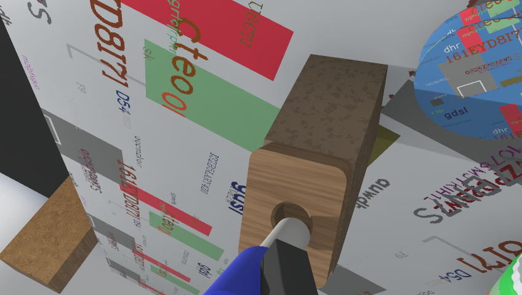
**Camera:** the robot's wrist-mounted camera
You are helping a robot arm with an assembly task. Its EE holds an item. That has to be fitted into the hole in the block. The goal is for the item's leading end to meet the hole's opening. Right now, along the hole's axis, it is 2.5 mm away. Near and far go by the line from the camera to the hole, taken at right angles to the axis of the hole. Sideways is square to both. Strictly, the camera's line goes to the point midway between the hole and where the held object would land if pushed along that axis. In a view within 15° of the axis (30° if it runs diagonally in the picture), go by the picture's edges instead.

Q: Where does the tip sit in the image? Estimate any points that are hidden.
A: (293, 233)
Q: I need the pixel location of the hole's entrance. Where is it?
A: (291, 222)
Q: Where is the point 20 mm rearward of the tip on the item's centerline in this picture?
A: (278, 255)
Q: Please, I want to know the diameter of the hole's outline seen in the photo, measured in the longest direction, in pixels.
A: 39
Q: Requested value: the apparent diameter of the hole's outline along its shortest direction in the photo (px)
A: 33
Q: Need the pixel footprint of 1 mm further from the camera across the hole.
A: 2.0
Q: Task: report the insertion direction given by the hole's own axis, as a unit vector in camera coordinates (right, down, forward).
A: [0.40, -0.21, 0.89]
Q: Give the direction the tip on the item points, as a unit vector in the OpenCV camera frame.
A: [0.35, -0.18, 0.92]
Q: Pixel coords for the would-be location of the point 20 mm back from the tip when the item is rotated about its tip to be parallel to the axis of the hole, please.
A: (276, 255)
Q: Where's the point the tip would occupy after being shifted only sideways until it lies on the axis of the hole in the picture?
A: (289, 224)
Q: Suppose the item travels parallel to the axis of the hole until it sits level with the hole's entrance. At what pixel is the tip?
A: (294, 231)
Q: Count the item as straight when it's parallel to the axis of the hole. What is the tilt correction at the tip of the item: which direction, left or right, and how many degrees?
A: Right, 2°
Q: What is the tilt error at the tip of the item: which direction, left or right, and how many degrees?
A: Left, 2°
